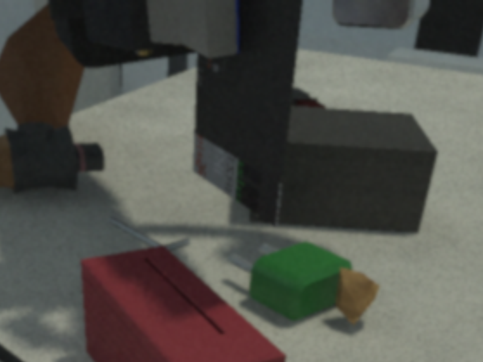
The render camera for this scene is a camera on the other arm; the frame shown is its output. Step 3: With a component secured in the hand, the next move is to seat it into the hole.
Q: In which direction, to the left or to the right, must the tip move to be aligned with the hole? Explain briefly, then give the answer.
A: Tip at (231, 197), hole at (181, 292)
Gap along the axis ≈ 21.1 mm
Pushed straight in, it lands at (227, 257)
Its miss has a component of 44.2 px to the right
Scale that way ≈ 3.03 px/mm
Offset = 44.2 / 3.03 = 14.6 mm
Answer: left
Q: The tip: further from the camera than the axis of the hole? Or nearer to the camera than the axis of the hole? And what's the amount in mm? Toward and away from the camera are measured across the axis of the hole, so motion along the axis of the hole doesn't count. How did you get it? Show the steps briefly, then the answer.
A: Tip at (231, 197), hole at (181, 292)
Gap along the axis ≈ 21.1 mm
Pushed straight in, it lands at (227, 257)
Its miss has a component of 37.2 px further from the camera
Scale that way ≈ 1.35 px/mm
Offset = 37.2 / 1.35 = 27.6 mm
Answer: 27.6 mm further
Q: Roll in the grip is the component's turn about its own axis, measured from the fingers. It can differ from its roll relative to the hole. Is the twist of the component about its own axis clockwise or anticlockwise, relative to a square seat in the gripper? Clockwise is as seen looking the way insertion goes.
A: anticlockwise
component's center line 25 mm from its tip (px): (237, 117)
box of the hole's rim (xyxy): [144, 257, 224, 332]
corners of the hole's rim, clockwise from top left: (144, 258), (148, 257), (224, 331), (220, 332)
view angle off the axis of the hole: 63°
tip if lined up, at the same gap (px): (183, 227)
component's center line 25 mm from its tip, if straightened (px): (237, 117)
